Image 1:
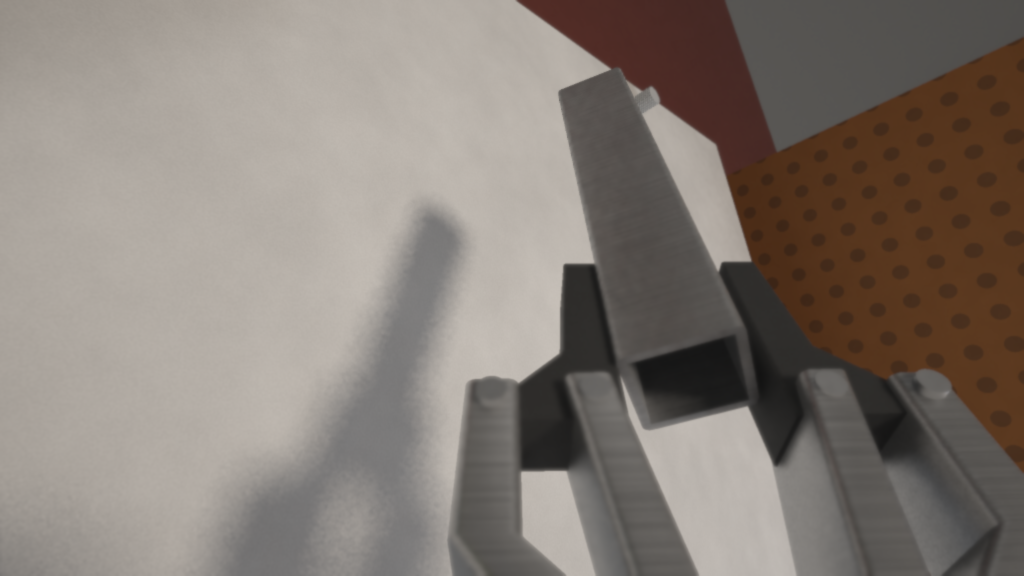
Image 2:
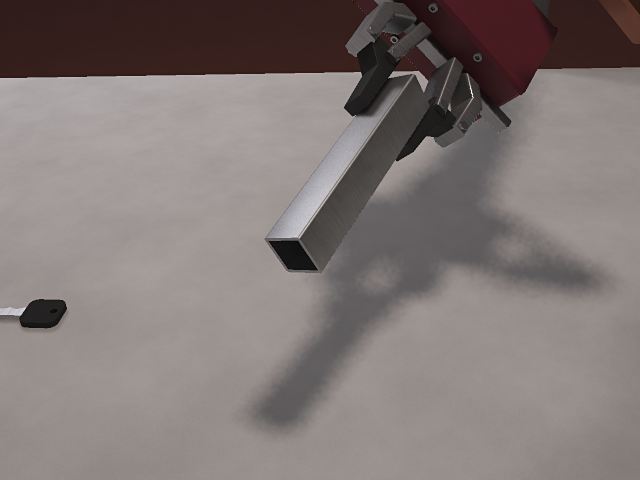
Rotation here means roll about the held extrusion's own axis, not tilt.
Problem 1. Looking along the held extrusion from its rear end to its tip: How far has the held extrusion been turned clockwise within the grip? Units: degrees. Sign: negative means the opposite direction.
-22
